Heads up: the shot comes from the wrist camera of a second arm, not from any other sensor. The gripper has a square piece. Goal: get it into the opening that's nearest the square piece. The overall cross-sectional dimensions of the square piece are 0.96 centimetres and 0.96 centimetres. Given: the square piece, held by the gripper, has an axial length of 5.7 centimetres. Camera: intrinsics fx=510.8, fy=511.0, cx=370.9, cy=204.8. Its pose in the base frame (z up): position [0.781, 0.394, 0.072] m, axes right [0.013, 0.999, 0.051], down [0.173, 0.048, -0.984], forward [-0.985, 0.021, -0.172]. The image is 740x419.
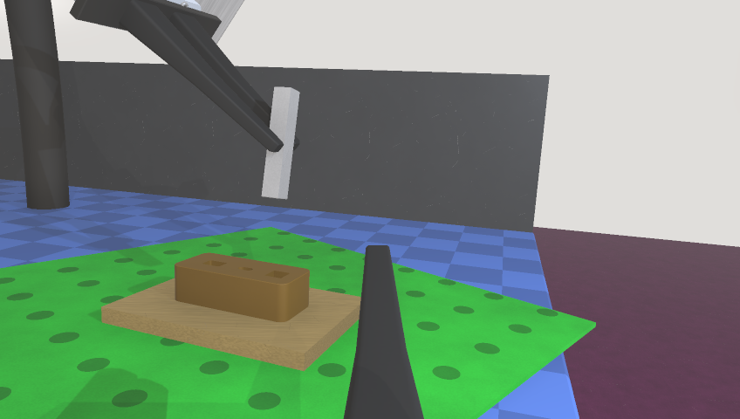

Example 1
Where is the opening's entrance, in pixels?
(277, 274)

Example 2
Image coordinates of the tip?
(274, 197)

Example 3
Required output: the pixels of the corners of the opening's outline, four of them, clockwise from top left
(264, 275), (274, 270), (290, 273), (280, 278)

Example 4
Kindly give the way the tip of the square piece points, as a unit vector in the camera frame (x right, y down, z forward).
[-0.12, 0.99, 0.01]

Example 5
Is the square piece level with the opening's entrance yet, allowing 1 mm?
No

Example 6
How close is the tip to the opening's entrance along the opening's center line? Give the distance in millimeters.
40.7 mm

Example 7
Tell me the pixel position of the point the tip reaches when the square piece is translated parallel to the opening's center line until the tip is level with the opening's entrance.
(273, 273)

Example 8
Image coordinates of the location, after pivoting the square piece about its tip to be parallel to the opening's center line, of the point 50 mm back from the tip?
(276, 99)

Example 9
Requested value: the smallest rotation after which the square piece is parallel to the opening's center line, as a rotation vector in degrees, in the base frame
[4, 9, 0]

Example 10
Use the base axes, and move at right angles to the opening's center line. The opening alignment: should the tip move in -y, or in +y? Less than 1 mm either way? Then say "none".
+y

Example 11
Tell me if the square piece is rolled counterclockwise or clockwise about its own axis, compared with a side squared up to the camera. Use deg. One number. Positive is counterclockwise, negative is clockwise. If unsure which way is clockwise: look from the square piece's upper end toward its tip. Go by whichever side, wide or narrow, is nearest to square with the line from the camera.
-30

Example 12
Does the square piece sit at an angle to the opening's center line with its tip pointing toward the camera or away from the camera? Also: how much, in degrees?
Toward, 9°

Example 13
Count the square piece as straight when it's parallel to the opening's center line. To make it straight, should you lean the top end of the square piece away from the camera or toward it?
toward

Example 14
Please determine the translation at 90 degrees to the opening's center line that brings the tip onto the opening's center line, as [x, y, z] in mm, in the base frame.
[0.6, 2.4, 0.0]

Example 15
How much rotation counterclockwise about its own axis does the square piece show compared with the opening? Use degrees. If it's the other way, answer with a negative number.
0

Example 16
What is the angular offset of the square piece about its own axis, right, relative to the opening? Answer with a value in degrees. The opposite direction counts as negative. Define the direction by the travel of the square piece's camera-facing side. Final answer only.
0

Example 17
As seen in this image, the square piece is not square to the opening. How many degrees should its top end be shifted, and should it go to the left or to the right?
5 degrees, to the left

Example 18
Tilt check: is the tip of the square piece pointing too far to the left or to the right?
left

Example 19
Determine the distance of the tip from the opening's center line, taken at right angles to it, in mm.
2.5 mm
